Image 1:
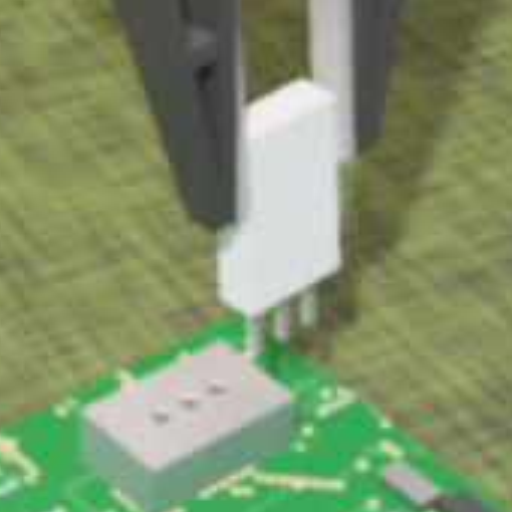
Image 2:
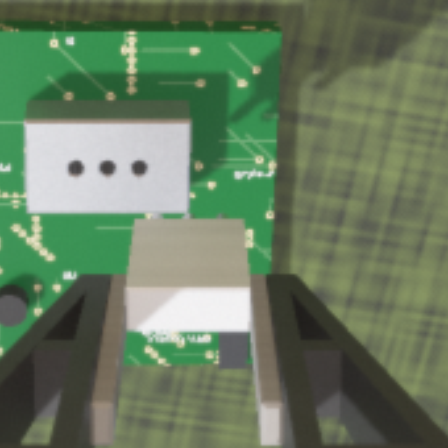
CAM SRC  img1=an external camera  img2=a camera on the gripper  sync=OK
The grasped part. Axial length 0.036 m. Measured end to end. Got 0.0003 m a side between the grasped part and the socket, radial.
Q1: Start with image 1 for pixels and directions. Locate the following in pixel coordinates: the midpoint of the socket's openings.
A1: (189, 401)
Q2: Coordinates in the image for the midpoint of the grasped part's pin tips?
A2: (282, 334)
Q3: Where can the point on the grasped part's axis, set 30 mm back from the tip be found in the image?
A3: (274, 150)
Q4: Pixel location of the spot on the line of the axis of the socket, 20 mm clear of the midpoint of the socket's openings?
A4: (197, 289)
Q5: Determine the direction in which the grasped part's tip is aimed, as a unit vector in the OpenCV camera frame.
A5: [0.12, 0.78, 0.62]
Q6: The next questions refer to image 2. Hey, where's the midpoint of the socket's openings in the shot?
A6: (107, 168)
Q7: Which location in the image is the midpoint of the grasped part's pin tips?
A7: (189, 218)
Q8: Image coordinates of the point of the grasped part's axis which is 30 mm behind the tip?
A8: (188, 292)
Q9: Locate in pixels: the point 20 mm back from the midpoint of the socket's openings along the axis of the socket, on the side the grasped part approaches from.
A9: (107, 222)
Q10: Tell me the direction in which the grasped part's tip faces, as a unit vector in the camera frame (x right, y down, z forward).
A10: [0.00, -0.23, 0.97]
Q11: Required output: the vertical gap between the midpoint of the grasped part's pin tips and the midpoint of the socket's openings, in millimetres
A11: 9.1 mm
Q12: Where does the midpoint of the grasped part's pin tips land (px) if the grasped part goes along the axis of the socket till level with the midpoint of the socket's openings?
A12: (186, 194)
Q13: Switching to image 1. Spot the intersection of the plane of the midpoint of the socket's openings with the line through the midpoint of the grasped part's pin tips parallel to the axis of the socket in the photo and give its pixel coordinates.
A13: (277, 384)
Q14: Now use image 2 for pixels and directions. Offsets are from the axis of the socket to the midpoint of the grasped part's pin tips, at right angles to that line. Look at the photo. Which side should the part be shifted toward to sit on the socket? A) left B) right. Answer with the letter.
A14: A
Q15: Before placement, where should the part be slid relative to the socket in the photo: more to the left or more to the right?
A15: It should be slid more to the left.
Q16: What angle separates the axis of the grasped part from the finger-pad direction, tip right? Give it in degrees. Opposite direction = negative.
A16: 0
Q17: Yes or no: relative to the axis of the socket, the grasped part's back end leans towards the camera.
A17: Yes
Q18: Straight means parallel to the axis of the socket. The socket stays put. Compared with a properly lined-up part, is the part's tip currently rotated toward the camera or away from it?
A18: The tip is rotated 7° away from the camera.
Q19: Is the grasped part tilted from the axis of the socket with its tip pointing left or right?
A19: Right
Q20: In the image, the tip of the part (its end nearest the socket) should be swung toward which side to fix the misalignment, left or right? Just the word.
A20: left
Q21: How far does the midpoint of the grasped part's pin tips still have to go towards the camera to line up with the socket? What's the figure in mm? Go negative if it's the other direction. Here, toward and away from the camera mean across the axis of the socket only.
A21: 5.5
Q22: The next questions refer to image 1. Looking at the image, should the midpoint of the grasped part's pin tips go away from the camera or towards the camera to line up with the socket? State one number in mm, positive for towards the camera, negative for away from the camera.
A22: 5.6
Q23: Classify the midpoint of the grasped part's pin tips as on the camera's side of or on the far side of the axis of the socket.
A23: Far side
